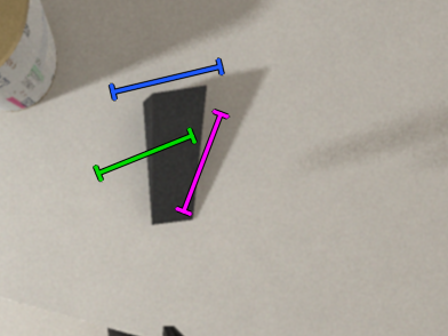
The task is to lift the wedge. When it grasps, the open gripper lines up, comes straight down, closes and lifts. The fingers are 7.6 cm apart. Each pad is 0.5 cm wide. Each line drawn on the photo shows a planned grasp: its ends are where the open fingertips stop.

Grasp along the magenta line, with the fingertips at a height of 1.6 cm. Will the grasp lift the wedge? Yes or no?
No
